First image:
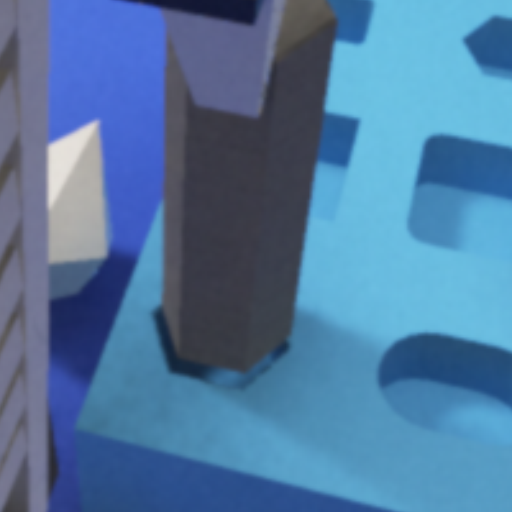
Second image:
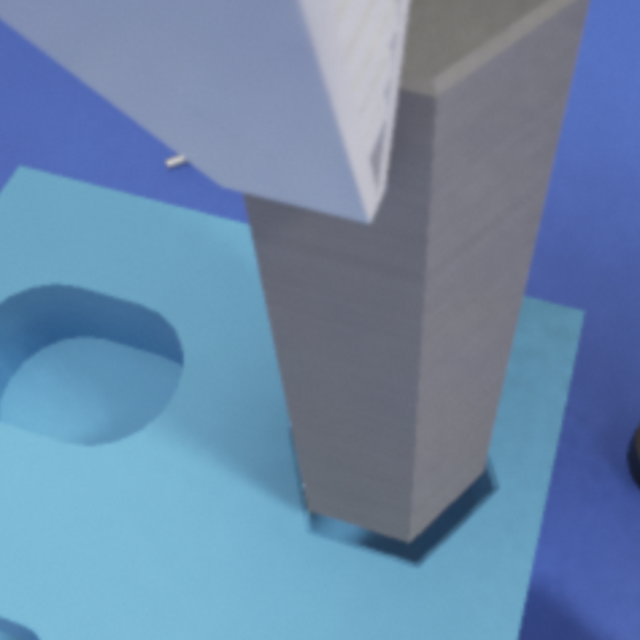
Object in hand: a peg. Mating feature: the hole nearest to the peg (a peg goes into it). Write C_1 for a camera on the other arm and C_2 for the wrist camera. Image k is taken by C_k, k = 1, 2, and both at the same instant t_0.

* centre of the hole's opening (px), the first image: (221, 329)
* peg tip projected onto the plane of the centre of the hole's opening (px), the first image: (225, 330)
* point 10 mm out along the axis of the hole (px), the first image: (222, 307)
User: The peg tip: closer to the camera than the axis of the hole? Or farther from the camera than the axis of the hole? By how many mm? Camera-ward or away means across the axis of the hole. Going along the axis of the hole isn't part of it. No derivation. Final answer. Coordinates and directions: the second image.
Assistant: 0 mm
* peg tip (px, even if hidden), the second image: (385, 444)
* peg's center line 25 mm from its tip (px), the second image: (385, 383)
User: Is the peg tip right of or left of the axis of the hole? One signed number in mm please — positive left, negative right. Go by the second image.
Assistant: 1
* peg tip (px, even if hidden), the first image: (225, 321)
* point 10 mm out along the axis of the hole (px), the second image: (391, 434)
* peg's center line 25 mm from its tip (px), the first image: (230, 263)
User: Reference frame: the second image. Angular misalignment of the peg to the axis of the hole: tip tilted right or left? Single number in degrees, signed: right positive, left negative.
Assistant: 0
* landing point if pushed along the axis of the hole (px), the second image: (385, 453)
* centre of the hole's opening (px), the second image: (391, 455)
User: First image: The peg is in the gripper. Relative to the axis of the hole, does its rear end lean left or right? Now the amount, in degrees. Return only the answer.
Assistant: 0°
